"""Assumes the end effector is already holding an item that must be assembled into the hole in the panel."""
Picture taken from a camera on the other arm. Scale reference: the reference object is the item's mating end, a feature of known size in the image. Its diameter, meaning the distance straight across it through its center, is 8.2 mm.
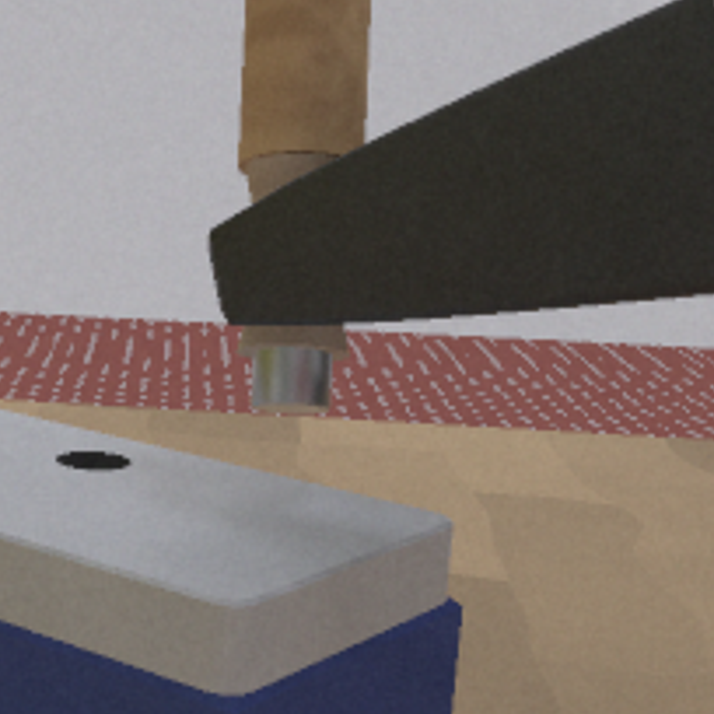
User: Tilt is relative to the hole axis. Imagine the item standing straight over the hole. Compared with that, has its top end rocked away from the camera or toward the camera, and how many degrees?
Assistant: Away from the camera, 20.1 degrees.

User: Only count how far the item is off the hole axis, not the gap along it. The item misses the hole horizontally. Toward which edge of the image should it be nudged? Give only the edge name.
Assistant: left

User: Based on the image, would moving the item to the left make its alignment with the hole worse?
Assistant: No

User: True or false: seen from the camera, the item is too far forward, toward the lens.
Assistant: True
